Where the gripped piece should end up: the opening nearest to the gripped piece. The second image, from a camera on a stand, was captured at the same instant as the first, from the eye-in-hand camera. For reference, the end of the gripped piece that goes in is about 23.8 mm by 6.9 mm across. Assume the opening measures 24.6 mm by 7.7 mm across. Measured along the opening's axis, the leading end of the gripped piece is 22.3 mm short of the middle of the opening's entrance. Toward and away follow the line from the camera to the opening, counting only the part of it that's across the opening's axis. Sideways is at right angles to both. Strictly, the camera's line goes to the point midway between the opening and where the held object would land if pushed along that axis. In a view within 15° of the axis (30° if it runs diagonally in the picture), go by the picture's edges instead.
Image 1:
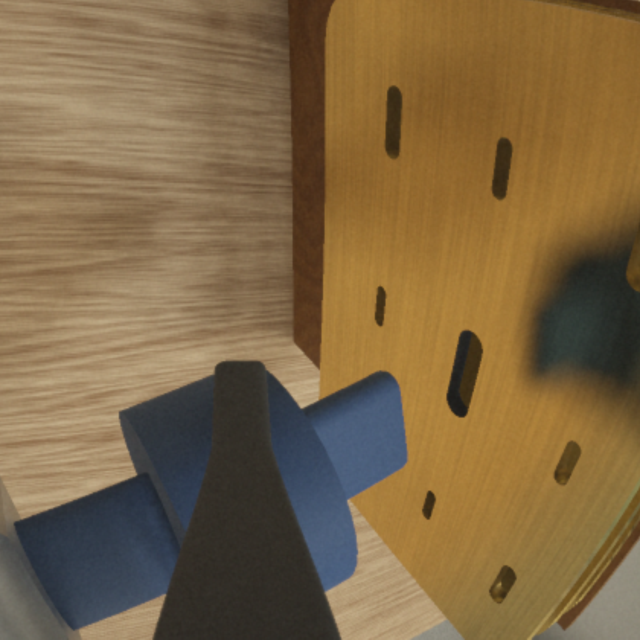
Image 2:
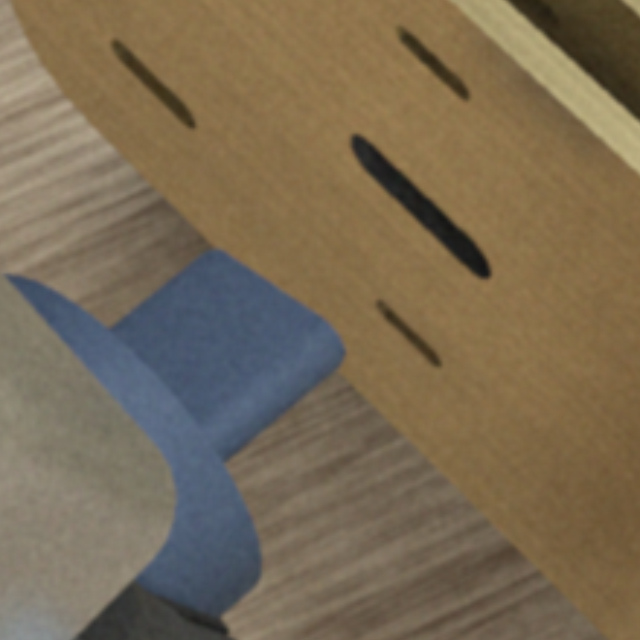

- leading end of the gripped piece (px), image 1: (394, 419)
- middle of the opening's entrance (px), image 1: (463, 375)
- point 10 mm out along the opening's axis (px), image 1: (431, 392)
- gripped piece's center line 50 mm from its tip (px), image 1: (168, 531)
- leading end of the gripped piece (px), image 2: (277, 303)
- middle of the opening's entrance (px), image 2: (419, 206)
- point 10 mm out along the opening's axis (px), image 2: (357, 255)
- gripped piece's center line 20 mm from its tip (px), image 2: (152, 406)
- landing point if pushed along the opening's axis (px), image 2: (418, 193)
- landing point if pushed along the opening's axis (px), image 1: (471, 380)
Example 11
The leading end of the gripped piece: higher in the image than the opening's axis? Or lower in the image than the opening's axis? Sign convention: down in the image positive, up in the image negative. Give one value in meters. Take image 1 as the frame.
0.002
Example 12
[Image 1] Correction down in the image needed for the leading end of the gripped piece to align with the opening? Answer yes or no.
no
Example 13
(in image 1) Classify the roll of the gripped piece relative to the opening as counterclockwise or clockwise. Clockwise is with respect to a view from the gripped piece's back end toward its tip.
counterclockwise
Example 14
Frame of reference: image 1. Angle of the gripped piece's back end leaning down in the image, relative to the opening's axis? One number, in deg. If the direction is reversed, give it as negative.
4
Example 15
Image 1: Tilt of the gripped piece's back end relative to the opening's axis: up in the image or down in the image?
down
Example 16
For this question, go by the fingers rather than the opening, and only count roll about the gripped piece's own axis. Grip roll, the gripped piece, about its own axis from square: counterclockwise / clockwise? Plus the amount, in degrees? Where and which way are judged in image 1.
counterclockwise, 17°
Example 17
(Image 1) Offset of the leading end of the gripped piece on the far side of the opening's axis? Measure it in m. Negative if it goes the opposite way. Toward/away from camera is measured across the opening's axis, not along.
-0.002
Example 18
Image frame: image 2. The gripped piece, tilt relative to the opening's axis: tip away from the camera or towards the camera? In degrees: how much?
away, 3°
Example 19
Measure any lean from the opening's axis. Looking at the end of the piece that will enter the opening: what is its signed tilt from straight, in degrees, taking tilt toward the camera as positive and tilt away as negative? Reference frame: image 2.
-3°
